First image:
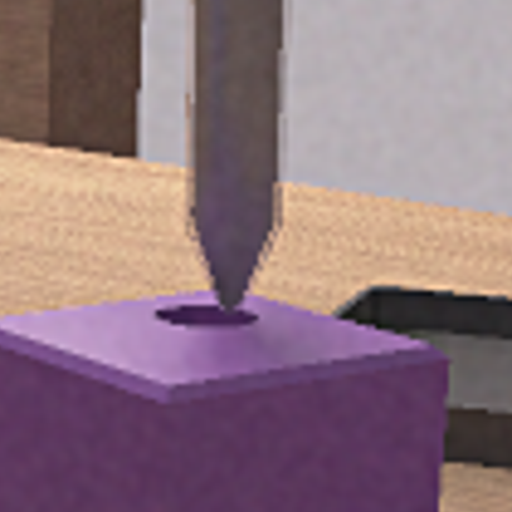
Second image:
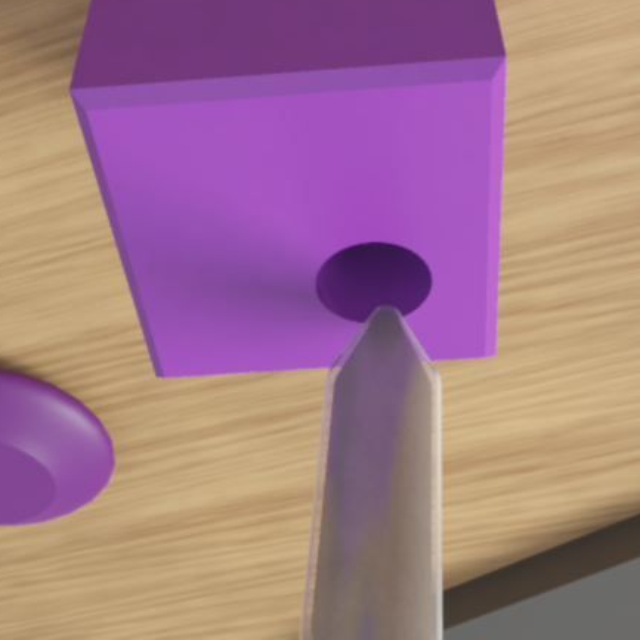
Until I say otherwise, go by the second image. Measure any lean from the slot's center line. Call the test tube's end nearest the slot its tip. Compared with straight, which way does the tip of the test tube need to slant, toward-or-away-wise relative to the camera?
Toward the camera
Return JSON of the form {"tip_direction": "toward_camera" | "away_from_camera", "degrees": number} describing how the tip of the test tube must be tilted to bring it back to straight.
{"tip_direction": "toward_camera", "degrees": 5}
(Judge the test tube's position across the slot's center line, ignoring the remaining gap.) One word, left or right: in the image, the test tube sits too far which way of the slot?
right
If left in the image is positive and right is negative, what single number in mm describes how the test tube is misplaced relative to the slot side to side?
-1.5 mm
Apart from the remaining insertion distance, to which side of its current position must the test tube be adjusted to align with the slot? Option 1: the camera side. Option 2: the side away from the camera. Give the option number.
1
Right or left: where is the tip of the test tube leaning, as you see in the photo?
right
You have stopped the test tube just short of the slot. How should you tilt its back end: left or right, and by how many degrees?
Right, 5°
